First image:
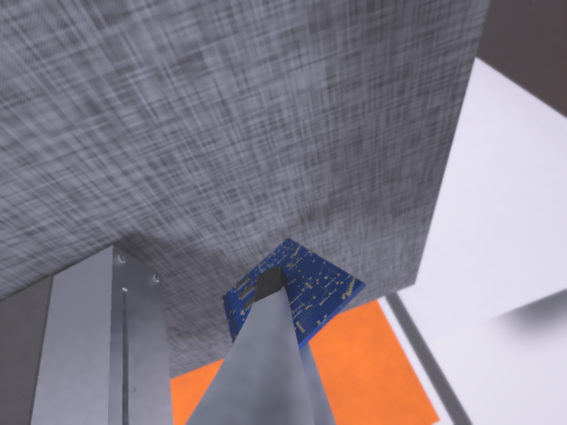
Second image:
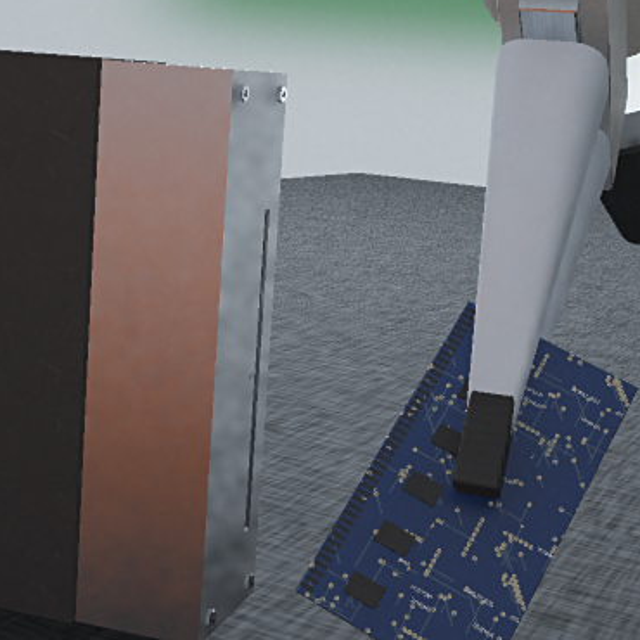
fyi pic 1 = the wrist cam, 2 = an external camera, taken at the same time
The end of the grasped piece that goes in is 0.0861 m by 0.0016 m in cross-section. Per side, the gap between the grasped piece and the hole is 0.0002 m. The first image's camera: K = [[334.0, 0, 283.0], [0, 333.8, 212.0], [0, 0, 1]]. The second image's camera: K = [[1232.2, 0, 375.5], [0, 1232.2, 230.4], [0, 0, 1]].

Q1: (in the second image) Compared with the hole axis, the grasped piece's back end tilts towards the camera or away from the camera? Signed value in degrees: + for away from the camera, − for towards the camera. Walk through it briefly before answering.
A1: If it were straight, the grasped piece would be seen about 76° from end-on
It's seen about 81° from end-on
Its back end leans 81 - 76 = 5° away from the camera, so its leading end points towards the camera
So: 5

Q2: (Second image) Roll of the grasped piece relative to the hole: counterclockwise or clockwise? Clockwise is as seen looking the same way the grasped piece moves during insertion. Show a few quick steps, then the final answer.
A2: Across its leading end, its midline runs from (299, 582) to (464, 308)
Matched to the hole, that would run from (322, 575) to (454, 292)
So it's rolled about 38° clockwise
So: clockwise

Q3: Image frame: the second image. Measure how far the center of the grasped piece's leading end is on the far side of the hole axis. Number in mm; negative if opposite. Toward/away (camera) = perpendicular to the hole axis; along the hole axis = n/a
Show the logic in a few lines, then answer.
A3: The second image: leading end at (386, 437), hole at (257, 372)
The first image: leading end at (230, 333), hole at (125, 388)
Let g be the gap along the axis, d the offset away from the second image's camera, and s the offset downward in the second image
s ≈ 11.6 mm
In the second image it looks 34.3 mm out along the axis: 0.94 g + 0.35 d - 0.01 s = 34.3
In the first image it looks 41.4 mm out along the axis: 0.79 g - 0.48 d + 0.39 s = 41.4
Solving: g = 40.4 mm, d = -10.3 mm
So: -10.3

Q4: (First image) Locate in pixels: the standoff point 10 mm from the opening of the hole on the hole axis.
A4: (147, 378)

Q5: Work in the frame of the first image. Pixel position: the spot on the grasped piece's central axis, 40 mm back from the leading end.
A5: (301, 268)

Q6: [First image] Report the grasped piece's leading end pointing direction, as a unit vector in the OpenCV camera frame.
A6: [-0.74, 0.65, -0.14]

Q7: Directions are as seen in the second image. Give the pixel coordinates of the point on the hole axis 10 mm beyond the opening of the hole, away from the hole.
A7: (292, 377)

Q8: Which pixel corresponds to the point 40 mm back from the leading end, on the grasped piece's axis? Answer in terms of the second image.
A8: (531, 517)

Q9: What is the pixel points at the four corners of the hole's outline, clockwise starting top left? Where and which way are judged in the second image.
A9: (265, 217), (268, 217), (248, 521), (245, 523)

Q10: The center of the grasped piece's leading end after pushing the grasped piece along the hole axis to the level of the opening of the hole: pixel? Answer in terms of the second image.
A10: (235, 414)

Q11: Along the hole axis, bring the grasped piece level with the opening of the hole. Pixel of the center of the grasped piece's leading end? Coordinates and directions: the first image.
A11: (148, 371)
